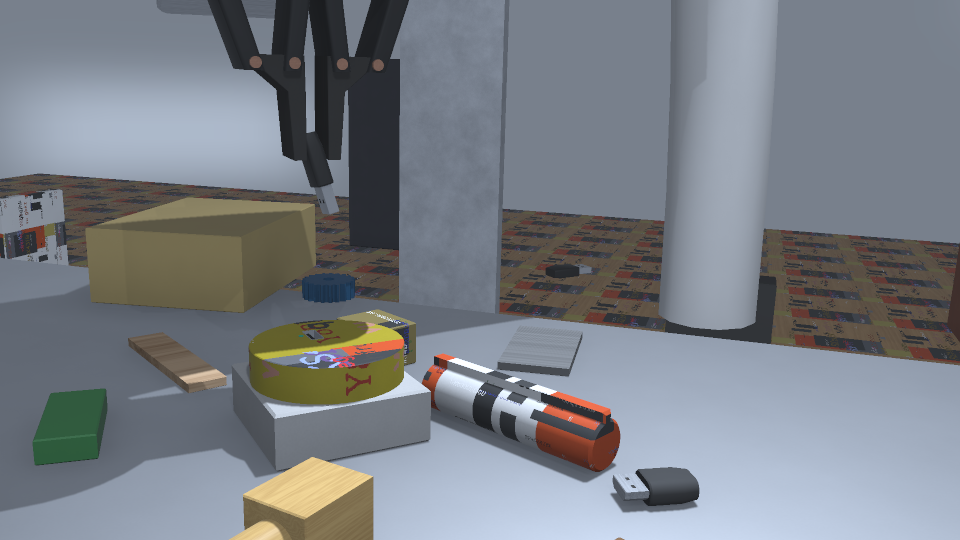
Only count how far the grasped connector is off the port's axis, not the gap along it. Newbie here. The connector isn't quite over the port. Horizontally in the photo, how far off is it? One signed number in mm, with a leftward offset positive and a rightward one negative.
-8.3 mm
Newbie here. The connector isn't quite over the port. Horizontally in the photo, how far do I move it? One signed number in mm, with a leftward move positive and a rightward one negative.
+8.3 mm
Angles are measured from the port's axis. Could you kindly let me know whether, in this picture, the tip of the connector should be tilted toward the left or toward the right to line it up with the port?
The tip should be tilted toward the left.
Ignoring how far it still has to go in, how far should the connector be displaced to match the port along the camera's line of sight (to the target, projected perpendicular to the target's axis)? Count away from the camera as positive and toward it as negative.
-2.9 mm
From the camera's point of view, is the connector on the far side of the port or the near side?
The far side
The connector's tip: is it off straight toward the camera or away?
Toward, by 4°.
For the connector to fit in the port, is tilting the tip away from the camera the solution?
Yes
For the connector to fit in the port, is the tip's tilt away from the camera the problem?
No
